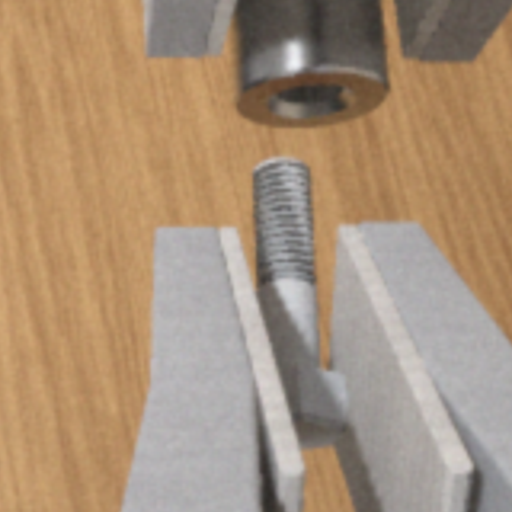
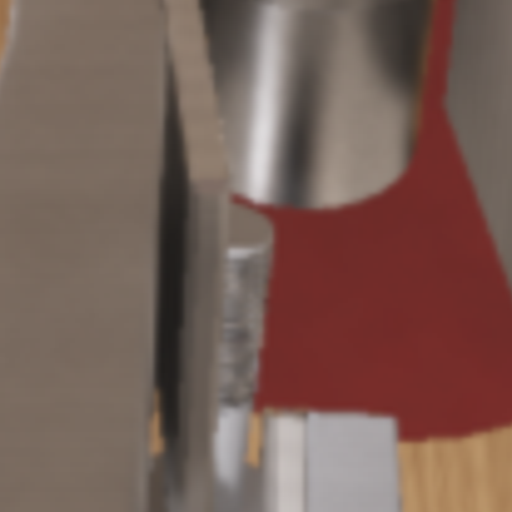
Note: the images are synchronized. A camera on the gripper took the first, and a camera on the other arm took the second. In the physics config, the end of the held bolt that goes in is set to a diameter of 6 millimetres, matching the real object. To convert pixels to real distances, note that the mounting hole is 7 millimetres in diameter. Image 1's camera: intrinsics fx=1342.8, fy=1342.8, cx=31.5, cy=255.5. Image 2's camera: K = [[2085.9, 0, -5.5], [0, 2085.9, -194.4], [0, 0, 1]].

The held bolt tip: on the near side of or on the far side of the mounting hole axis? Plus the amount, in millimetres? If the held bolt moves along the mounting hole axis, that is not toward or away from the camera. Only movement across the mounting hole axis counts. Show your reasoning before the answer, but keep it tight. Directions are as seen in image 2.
Image 2: tip at (231,226), mounting hole at (294,126)
Image 1: tip at (281,170), mounting hole at (310,101)
Let g be the gap along the axis, d the offset away from image 2's camera, and s the offset to the right in image 2
s ≈ -3.7 mm
In image 2 it looks 7.2 mm out along the axis: 0.75 g - 0.66 d - 0.01 s = 7.2
In image 1 it looks 6.7 mm out along the axis: 0.93 g + 0.37 d + 0.04 s = 6.7
Solving: g = 8.0 mm, d = -1.7 mm
=> 1.7 mm to the near side

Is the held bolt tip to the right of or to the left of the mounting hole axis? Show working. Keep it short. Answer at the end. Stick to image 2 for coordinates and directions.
Tip at (231,226), mounting hole at (294,126)
Gap along the axis ≈ 8.1 mm
Pushed straight in, it lands at (237,138)
Its miss has a component of 55.3 px left
Scale that way ≈ 15.13 px/mm
Offset = 55.3 / 15.13 = 3.7 mm
=> Left

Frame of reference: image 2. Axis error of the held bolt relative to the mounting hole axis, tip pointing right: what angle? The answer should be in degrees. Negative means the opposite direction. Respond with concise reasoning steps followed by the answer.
Tip at (231,226)
10 mm back along its center line: (218,344)
If it were straight, that would be at (224,327)
The difference has a component of 4.5 px left
At about 14.21 px/mm, that's 4.5 / 14.21 = 0.3 mm
Its rear end leans asin(0.3 / 10) = 2° that way, so its tip points right
=> 2

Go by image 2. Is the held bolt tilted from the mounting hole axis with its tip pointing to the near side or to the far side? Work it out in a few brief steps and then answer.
Tip at (231,226)
10 mm back along its center line: (218,344)
If it were straight, that would be at (224,327)
The difference has a component of 18.8 px to the near side
At about 10.66 px/mm, that's 18.8 / 10.66 = 1.8 mm
Its rear end leans asin(1.8 / 10) = 10° that way, so its tip points to the far side
=> Far side
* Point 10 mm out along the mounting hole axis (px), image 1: (317,192)
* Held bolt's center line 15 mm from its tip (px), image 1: (287,305)
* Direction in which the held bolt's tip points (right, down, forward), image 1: [0.04, -0.90, 0.43]
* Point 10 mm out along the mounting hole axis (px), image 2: (284,234)
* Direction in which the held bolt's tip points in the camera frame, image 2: [0.05, -0.92, -0.40]
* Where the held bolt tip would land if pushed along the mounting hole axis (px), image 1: (276,97)

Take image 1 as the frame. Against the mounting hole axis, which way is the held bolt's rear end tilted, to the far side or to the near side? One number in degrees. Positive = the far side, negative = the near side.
-10

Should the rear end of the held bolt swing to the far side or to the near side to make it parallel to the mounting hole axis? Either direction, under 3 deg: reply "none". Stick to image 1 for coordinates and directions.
Far side
